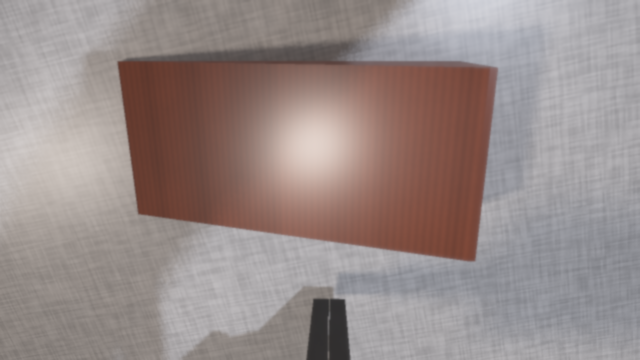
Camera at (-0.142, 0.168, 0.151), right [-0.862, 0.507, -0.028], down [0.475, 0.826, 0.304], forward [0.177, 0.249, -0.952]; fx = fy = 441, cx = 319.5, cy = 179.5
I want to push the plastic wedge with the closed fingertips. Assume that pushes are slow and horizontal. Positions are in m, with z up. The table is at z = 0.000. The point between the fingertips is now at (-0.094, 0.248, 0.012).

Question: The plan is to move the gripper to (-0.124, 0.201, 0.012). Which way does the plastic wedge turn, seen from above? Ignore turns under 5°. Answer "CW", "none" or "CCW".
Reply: none

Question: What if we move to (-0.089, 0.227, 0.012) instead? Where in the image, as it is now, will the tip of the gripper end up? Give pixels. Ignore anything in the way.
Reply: (286, 269)

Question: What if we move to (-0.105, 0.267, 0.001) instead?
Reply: (376, 315)

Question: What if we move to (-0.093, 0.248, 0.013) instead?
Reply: (326, 310)
